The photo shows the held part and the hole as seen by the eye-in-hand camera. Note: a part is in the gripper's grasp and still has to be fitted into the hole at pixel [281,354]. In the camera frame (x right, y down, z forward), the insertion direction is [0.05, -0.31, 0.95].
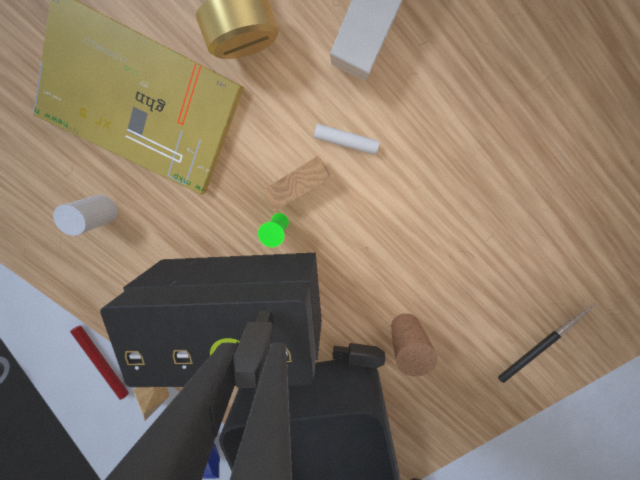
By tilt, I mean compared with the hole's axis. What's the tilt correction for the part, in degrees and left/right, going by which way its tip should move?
3° right

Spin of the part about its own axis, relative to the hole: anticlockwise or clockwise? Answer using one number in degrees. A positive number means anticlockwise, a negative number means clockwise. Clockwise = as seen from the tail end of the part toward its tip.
-4

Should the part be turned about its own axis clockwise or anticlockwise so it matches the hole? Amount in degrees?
Anticlockwise, 4 degrees

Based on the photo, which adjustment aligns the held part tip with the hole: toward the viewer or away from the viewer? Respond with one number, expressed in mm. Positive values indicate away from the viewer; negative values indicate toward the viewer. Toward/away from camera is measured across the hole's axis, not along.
25

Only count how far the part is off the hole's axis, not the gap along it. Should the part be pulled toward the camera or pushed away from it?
pushed

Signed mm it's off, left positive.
14 mm

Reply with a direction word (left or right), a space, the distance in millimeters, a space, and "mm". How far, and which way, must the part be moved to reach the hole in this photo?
right 14 mm

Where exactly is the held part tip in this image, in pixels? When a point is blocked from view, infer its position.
(265, 317)

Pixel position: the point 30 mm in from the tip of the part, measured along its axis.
(251, 360)

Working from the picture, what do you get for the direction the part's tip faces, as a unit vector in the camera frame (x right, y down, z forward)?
[0.00, -0.30, 0.95]

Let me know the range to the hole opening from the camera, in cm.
18.0 cm

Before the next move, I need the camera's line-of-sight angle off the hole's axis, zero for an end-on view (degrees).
43 degrees

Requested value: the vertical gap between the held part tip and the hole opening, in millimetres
6 mm

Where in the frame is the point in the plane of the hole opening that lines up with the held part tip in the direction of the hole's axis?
(268, 310)

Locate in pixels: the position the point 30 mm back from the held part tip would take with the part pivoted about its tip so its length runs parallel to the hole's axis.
(247, 361)
